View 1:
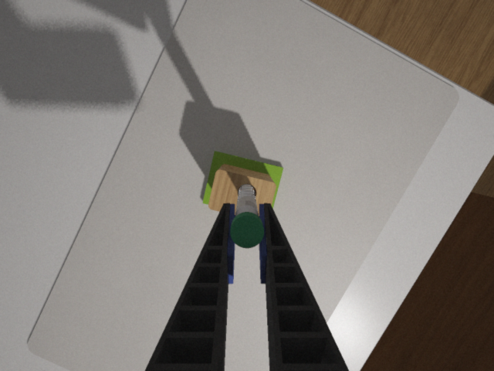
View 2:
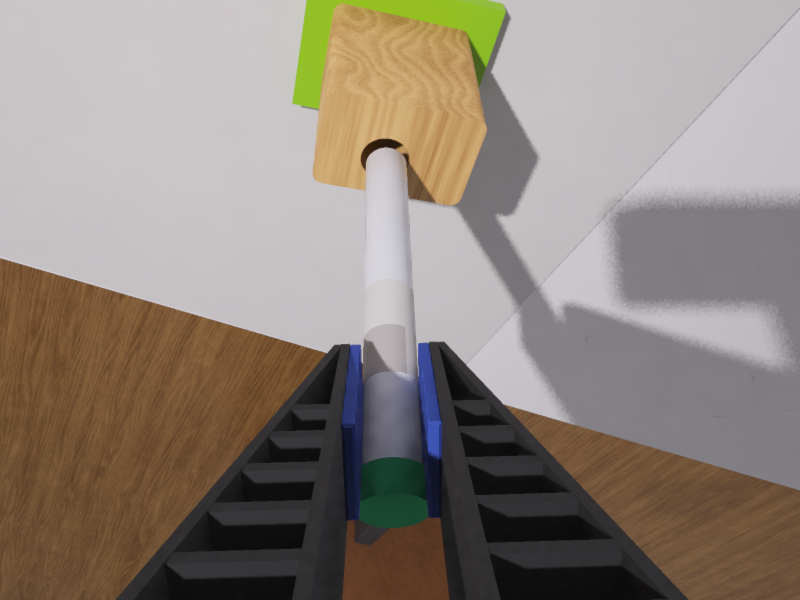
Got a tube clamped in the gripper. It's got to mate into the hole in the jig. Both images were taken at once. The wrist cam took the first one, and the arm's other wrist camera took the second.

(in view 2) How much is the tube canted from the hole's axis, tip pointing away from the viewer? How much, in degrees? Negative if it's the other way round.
0
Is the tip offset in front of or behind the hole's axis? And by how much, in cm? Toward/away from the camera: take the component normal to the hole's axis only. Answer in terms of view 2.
0.11 cm behind
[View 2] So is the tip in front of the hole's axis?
No
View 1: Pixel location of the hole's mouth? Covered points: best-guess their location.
[246, 193]
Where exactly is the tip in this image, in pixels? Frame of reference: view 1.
[246, 191]
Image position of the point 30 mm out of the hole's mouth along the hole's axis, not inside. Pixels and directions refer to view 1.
[247, 201]
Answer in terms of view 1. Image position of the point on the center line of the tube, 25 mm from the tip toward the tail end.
[246, 198]
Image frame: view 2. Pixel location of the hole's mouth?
[385, 159]
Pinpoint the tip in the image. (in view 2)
[386, 162]
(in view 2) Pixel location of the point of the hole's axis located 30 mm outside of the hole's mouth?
[386, 231]
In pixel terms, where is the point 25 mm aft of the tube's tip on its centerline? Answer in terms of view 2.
[387, 222]
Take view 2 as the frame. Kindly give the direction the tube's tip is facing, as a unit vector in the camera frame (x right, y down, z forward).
[-0.03, -0.73, 0.68]
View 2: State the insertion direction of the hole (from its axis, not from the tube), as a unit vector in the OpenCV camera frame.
[-0.03, -0.73, 0.68]
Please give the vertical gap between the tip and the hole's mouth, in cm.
0.02
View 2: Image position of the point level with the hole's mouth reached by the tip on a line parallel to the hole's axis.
[386, 162]
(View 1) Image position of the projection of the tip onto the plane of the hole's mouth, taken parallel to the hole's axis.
[246, 191]
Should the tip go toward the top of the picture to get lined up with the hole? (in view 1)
No
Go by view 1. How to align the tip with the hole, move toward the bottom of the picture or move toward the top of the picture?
Down
